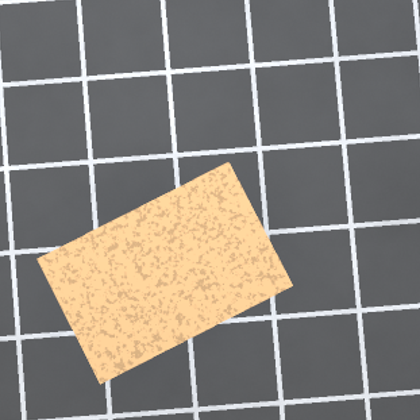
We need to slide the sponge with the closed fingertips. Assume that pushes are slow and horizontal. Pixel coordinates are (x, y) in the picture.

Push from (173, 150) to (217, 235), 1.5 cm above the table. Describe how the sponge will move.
It slides, and turns clockwise by about 30° (seen from above).
